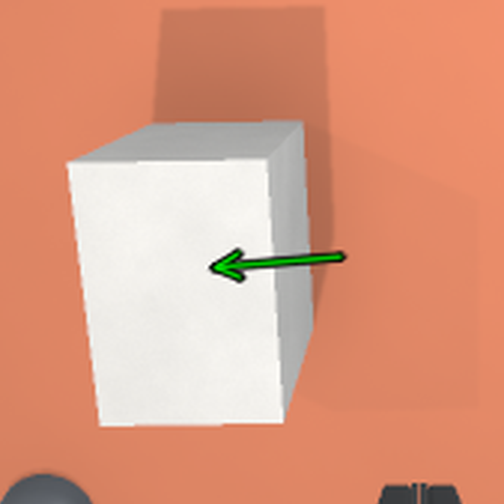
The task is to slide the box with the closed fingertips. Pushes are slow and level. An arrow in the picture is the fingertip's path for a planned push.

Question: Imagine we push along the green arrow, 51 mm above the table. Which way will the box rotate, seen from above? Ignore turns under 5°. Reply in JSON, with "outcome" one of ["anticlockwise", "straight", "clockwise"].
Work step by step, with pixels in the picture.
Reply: The push goes from [341, 256] to [215, 267].
In the picture, it goes mostly left.
The center of mass is at [211, 258]. Projected to the push's height, it's at [204, 266].
The push's line passes through the center of mass.
Pushing left, through the center of mass, slides it with almost no turn.
Answer: {"outcome": "straight"}
